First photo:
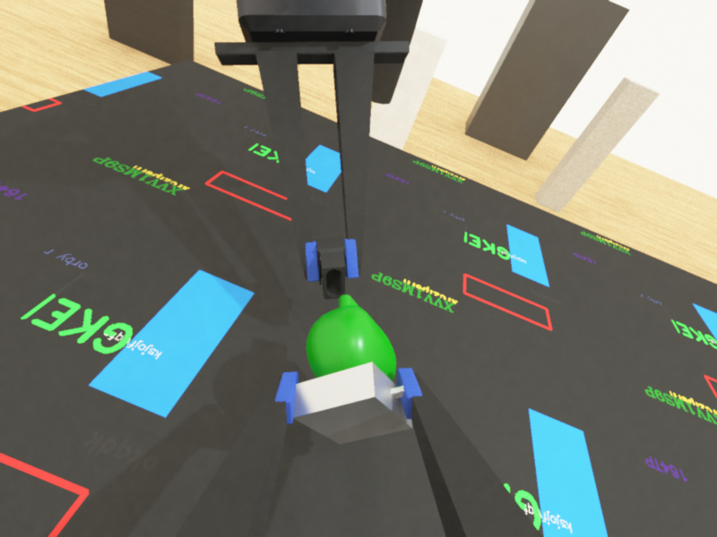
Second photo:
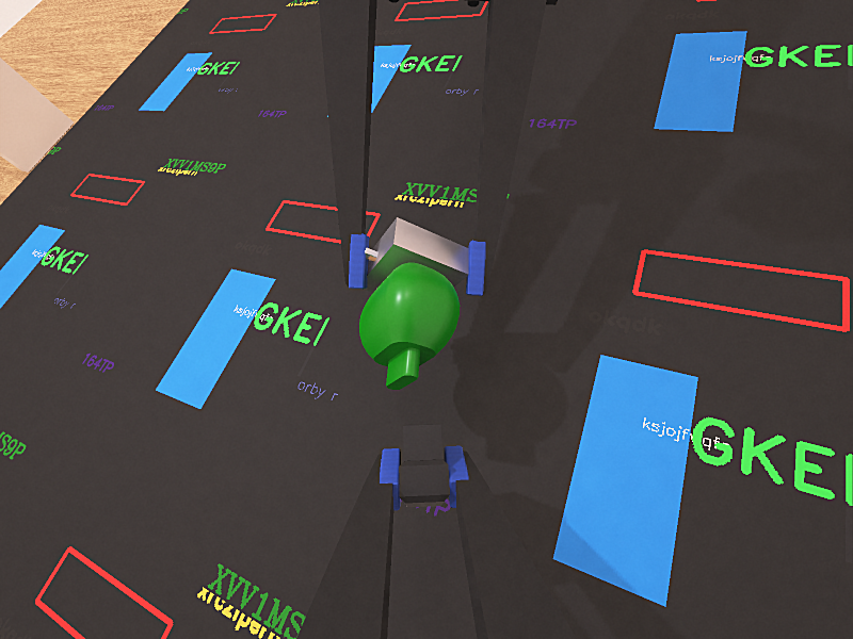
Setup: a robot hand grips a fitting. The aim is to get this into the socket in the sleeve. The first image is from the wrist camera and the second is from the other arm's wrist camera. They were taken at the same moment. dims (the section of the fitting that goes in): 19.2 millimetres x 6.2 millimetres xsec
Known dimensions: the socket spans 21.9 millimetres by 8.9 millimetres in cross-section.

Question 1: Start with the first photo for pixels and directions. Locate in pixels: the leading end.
[351, 305]
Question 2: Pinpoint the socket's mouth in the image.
[334, 283]
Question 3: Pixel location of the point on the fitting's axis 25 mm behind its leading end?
[352, 348]
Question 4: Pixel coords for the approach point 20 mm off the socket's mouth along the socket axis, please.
[338, 312]
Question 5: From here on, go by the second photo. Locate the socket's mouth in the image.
[421, 432]
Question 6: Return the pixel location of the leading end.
[401, 382]
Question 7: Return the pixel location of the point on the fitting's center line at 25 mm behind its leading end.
[407, 324]
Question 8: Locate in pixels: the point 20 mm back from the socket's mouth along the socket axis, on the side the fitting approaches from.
[419, 378]
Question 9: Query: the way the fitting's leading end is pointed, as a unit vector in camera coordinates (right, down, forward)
[-0.06, 0.87, -0.48]
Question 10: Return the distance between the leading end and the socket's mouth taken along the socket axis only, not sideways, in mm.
17.9 mm
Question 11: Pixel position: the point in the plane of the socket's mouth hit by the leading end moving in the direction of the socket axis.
[402, 431]
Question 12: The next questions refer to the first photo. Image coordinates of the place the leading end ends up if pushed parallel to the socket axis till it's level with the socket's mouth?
[346, 279]
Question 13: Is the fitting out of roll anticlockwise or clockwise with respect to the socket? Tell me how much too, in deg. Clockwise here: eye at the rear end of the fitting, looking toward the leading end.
anticlockwise, 29 degrees
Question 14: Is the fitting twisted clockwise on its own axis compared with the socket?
no
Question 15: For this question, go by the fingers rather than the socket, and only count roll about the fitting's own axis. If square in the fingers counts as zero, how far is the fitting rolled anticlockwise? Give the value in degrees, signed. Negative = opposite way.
29
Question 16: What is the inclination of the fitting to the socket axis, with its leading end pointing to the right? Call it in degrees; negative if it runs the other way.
6
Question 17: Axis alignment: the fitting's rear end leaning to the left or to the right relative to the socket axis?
left
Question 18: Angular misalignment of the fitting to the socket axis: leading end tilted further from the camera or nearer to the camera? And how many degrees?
nearer, 1 degree
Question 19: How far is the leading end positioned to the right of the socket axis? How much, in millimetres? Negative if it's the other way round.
7.1
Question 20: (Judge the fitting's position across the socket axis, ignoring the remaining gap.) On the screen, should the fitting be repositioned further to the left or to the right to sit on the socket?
It should be repositioned further to the left.
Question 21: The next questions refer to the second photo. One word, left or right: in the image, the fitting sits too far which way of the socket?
left
